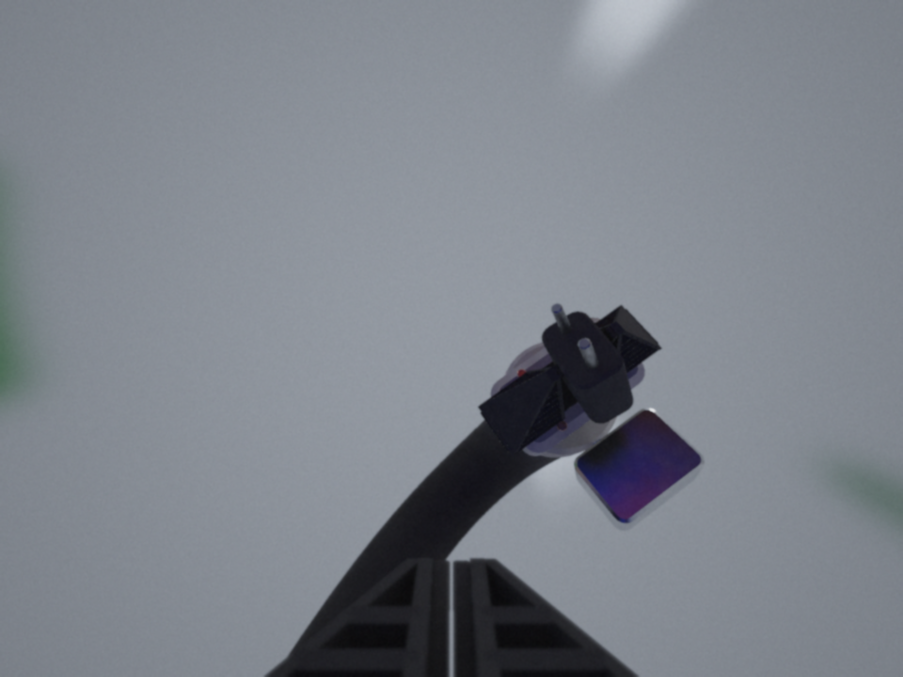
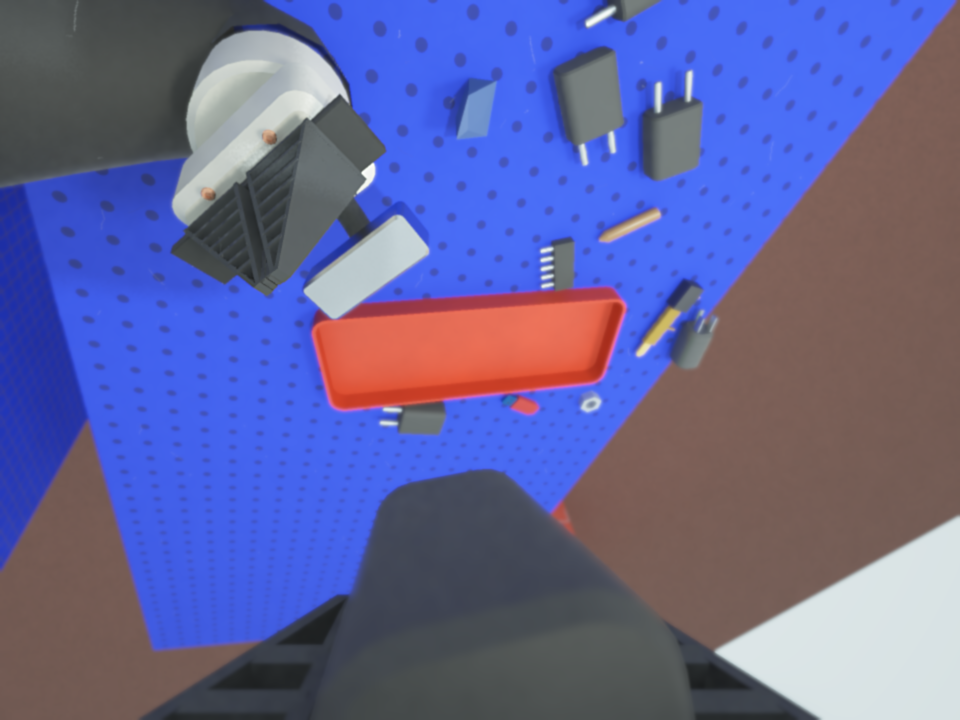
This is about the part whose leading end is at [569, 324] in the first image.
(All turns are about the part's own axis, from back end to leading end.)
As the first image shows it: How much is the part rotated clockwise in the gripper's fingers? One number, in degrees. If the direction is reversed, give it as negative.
9
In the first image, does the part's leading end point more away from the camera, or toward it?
toward
